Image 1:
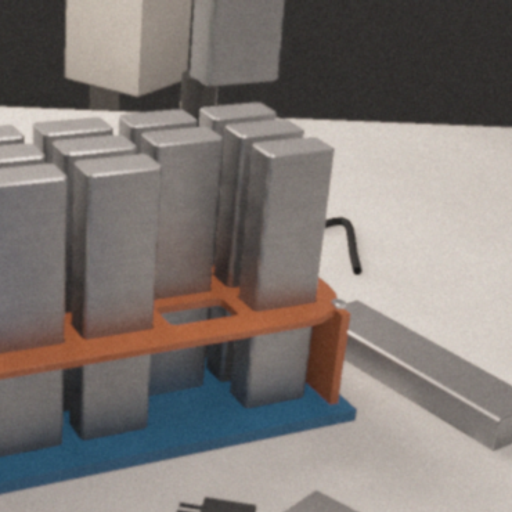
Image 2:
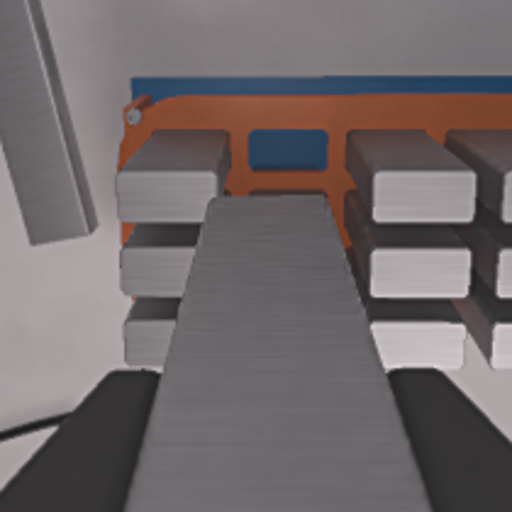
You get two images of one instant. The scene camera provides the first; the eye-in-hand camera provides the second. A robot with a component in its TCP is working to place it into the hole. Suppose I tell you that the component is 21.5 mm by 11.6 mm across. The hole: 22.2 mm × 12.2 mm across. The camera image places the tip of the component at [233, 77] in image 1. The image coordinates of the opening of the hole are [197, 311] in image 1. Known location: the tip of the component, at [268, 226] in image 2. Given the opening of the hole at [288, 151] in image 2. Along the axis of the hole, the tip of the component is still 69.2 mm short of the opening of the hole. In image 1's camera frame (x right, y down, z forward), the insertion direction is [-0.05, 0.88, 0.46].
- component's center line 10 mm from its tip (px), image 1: [236, 40]
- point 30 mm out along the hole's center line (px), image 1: [204, 216]
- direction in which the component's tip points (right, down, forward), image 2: [0.02, -0.23, 0.97]
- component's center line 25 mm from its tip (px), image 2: [269, 279]
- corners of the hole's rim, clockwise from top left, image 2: [247, 129], [328, 129], [327, 172], [248, 172]
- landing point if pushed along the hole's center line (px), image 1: [214, 309]
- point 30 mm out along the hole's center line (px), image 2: [291, 176]

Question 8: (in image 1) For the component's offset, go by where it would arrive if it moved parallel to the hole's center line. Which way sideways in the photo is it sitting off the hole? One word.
right

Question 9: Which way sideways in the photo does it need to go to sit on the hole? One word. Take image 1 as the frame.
left

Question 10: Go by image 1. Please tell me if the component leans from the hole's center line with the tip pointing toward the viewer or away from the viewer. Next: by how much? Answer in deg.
0°

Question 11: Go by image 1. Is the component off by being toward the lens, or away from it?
Away from the lens, 2.4 mm.
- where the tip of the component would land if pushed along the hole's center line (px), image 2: [267, 150]
